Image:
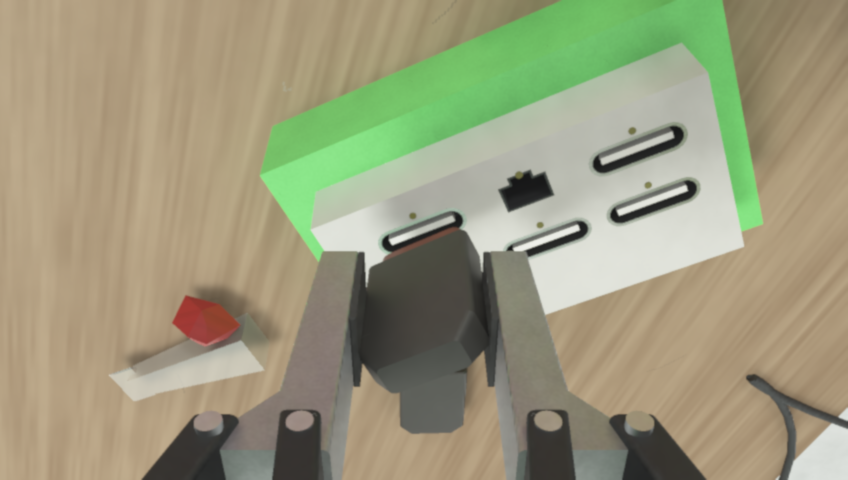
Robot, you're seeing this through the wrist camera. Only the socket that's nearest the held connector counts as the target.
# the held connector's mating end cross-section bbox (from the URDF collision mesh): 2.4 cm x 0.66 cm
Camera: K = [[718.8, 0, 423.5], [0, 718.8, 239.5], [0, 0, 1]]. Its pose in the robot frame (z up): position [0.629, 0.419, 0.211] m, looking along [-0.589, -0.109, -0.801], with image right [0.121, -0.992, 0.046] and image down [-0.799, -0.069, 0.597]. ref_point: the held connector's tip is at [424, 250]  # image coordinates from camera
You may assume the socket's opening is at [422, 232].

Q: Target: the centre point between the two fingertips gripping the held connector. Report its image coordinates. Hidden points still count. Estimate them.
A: [424, 284]
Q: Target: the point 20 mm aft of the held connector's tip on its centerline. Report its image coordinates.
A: [424, 295]
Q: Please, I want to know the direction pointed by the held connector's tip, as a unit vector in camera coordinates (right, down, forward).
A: [0.00, -0.52, 0.85]
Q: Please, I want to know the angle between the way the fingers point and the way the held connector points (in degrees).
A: 0
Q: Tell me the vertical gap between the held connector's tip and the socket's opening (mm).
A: 11.8
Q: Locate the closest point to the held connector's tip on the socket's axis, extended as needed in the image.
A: [424, 258]
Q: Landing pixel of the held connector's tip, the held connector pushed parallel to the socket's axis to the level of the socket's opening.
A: [422, 224]
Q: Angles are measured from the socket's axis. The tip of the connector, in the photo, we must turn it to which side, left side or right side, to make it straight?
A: left
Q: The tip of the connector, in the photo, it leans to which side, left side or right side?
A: right
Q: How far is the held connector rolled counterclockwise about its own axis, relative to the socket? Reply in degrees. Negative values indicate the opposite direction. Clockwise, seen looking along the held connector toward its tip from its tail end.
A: 2
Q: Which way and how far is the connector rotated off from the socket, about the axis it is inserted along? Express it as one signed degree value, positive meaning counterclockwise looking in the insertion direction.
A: +2°
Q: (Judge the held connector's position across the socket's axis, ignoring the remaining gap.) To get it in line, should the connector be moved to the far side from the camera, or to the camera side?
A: To the far side from the camera, 2.6 mm.
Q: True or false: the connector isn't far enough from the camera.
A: True
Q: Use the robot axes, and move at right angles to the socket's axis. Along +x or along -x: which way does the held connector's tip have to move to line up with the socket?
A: -x
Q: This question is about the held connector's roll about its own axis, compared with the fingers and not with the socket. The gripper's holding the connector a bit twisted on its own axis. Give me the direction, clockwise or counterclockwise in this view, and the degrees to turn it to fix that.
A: Clockwise, 26°
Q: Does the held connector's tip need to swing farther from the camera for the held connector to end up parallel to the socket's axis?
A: No
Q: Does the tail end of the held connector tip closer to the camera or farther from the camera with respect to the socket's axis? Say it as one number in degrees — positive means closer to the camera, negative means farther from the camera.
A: 5
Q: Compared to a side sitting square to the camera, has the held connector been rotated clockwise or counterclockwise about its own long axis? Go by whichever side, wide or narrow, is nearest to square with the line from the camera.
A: Counterclockwise
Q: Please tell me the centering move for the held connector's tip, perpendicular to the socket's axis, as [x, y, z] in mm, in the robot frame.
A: [-2.6, -0.3, 0.0]
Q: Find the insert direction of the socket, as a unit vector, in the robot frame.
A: [0.00, 0.00, -1.00]
